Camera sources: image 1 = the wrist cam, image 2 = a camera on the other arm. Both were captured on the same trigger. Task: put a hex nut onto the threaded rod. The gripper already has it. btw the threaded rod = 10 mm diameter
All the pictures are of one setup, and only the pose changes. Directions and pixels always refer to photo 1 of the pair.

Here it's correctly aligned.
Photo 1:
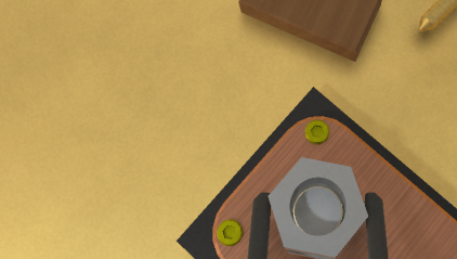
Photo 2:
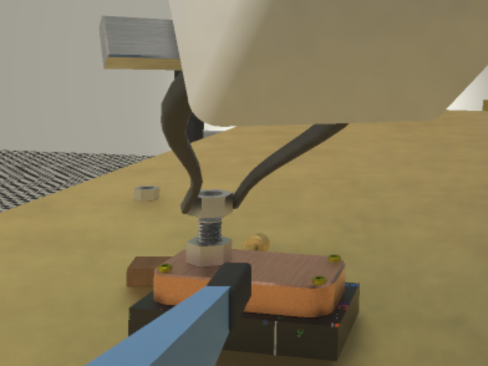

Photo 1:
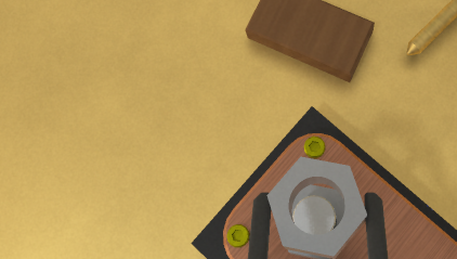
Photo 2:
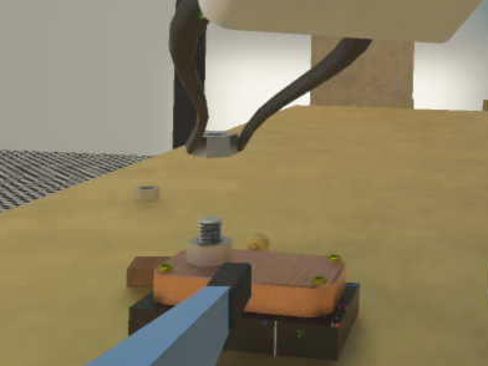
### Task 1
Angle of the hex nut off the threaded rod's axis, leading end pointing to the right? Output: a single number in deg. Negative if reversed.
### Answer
2
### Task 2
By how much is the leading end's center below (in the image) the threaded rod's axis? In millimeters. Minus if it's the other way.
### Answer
1.1
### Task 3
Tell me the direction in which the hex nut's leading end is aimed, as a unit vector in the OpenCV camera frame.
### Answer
[0.04, 0.39, 0.92]

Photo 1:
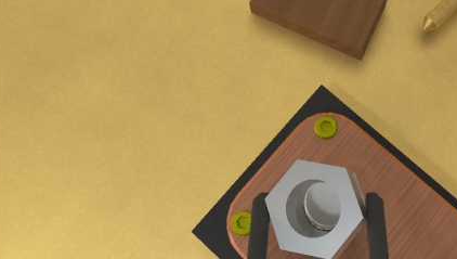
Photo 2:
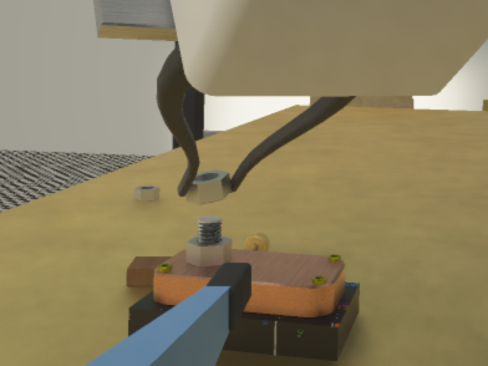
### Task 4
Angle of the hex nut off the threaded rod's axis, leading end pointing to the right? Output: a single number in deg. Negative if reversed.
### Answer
11
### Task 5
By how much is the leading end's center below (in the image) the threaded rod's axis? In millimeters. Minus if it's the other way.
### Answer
2.4
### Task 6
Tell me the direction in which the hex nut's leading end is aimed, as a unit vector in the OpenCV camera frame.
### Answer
[0.19, 0.31, 0.93]

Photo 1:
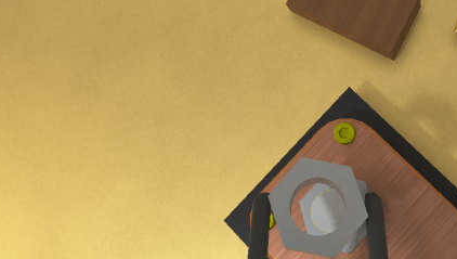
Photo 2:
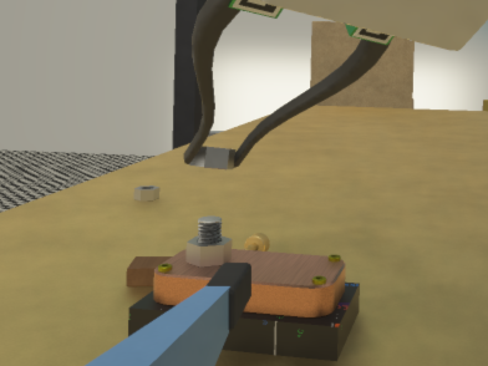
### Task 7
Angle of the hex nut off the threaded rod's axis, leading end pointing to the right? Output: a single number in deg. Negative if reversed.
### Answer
-9
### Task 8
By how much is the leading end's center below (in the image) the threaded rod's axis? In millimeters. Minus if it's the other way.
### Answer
-0.1
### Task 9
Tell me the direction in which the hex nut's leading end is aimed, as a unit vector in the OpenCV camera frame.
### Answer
[0.00, 0.36, 0.93]

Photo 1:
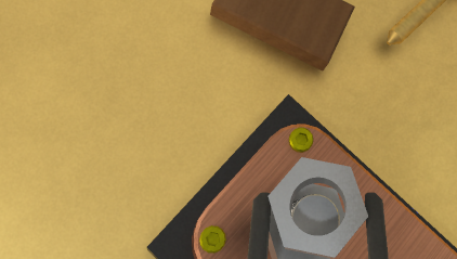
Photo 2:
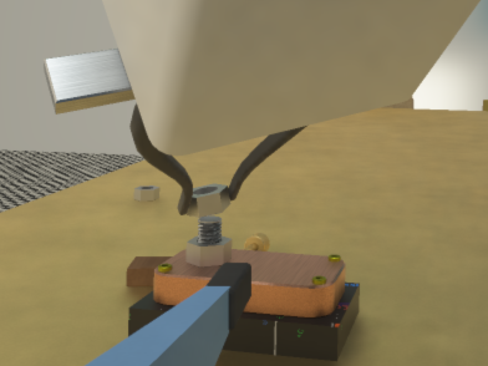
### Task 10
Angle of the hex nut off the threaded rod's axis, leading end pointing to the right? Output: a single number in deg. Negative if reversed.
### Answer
11
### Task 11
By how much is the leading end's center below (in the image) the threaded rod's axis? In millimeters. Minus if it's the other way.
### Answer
-1.3
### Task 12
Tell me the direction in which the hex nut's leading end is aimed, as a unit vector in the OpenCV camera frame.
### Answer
[0.00, 0.36, 0.93]
